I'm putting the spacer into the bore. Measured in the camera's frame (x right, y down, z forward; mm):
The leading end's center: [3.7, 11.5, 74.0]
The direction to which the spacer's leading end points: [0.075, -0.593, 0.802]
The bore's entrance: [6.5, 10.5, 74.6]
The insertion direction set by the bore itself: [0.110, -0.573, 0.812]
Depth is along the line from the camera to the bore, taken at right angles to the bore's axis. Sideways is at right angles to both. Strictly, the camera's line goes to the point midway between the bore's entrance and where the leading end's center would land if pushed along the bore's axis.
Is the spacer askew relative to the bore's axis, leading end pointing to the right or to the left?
Left

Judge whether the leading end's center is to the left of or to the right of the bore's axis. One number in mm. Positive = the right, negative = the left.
-3

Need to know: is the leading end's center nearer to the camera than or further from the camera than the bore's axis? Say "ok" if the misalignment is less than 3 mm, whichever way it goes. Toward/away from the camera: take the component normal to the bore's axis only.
ok

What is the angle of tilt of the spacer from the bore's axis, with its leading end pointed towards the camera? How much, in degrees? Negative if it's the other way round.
1
